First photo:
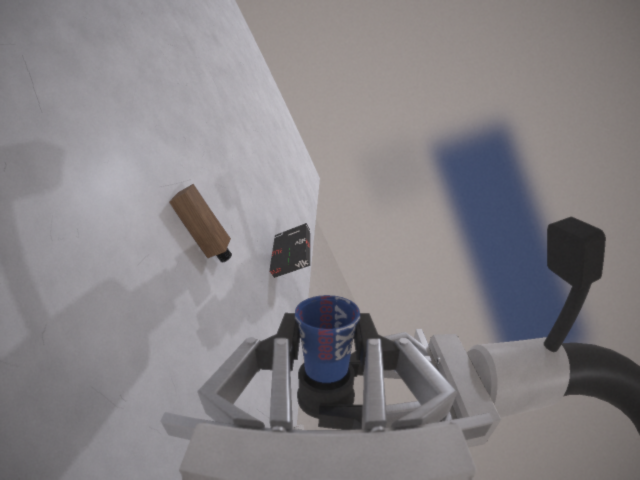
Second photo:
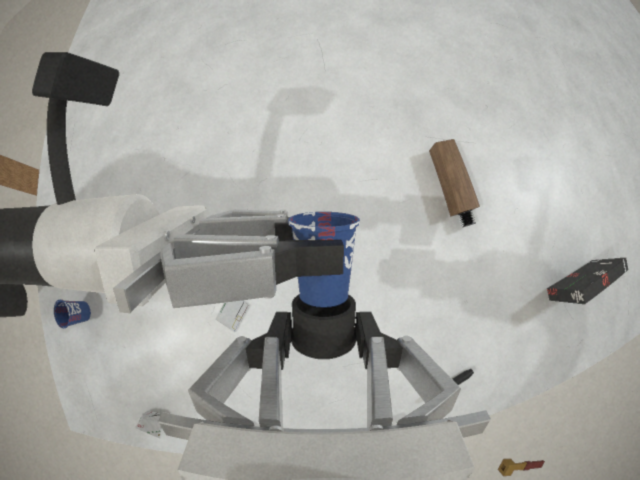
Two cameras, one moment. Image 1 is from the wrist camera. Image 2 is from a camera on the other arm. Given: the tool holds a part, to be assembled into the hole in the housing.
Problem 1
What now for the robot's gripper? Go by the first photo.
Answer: It's lined up and straight, so push it straight in.
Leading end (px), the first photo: (326, 367)
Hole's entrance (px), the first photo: (326, 373)
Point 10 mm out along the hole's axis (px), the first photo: (326, 361)
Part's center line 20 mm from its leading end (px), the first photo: (326, 342)
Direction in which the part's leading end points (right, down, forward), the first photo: [0.00, 0.95, 0.32]
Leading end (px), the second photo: (323, 294)
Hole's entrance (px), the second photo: (323, 302)
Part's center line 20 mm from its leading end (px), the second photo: (324, 260)
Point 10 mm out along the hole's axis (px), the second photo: (323, 286)
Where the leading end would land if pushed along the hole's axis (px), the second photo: (323, 302)
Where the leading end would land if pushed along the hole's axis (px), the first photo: (326, 373)

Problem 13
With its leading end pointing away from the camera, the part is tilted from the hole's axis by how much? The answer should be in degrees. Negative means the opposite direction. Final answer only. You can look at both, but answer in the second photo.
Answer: 0.0
